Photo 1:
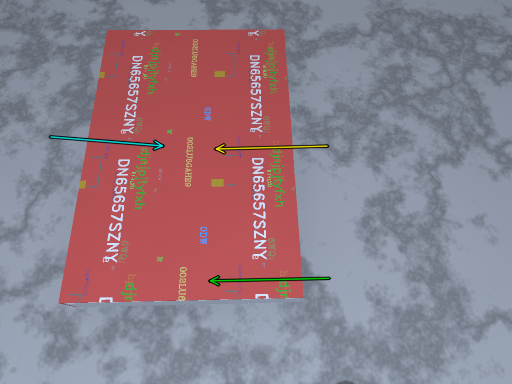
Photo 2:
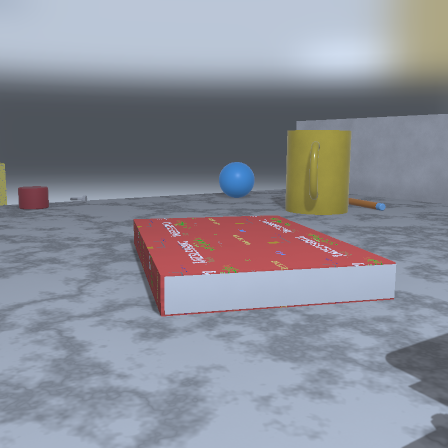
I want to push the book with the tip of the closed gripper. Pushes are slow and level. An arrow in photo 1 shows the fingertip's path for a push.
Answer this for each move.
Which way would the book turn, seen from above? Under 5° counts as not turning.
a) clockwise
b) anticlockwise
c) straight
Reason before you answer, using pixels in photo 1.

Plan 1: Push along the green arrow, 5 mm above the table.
Center of mass: (192, 151)
Path: (329, 278) to (210, 280)
Looking along the push, its line passes 91 mm left of the center of mass.
Pushing on the left turns it clockwise.
Answer: a
